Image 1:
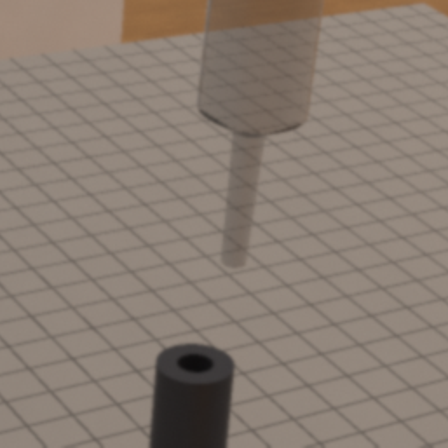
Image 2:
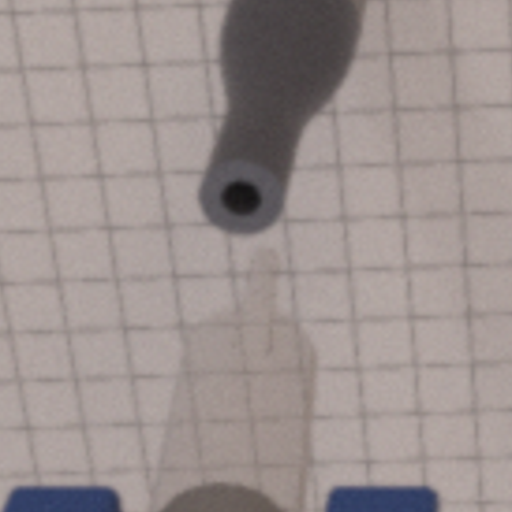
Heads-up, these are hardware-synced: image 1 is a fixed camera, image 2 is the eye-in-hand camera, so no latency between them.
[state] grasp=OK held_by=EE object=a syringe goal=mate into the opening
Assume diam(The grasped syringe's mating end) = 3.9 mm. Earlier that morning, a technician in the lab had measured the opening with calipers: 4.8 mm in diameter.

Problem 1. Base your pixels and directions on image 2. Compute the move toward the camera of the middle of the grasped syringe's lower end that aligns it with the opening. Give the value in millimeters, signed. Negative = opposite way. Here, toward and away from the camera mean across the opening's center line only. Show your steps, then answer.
Image 2: tip at (264, 258), opening at (241, 198)
Image 1: tip at (233, 261), opening at (195, 363)
Let g be the gap along the axis, d the offset away from image 2's camera, and s the offset to the right in image 2
s ≈ 4.4 mm
In image 2 it looks 5.7 mm out along the axis: 0.48 g + 0.88 d - 0.02 s = 5.7
In image 1 it looks 12.8 mm out along the axis: 0.87 g - 0.11 d - 0.49 s = 12.8
Solving: g = 16.9 mm, d = -2.6 mm
=> -2.6
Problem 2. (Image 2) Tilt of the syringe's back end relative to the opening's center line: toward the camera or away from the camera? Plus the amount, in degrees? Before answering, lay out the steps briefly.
Tip at (264, 258)
30 mm back along its center line: (241, 412)
If it were straight, that would be at (225, 413)
The difference has a component of 4.2 px toward the camera
At about 8.71 px/mm, that's 4.2 / 8.71 = 0.5 mm
Its back end leans asin(0.5 / 30) = 1° that way, so its tip points away from the camera
=> Toward, 1°
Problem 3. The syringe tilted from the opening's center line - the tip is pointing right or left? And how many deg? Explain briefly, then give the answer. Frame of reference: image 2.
Tip at (264, 258)
30 mm back along its center line: (241, 412)
If it were straight, that would be at (225, 413)
The difference has a component of 15.8 px right
At about 10.55 px/mm, that's 15.8 / 10.55 = 1.5 mm
Its back end leans asin(1.5 / 30) = 3° that way, so its tip points left
=> Left, 3°
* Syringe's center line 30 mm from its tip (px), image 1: (260, 43)
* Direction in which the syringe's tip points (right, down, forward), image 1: [-0.14, 0.91, 0.38]
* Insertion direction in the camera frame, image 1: [-0.11, 0.93, 0.34]
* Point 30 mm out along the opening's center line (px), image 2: (201, 331)
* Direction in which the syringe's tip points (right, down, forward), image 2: [-0.05, -0.41, 0.91]
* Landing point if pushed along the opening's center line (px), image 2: (282, 188)
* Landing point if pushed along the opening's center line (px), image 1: (222, 379)
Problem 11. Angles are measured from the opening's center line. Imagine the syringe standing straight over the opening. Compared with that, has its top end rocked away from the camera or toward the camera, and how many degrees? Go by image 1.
Toward the camera, 3 degrees.
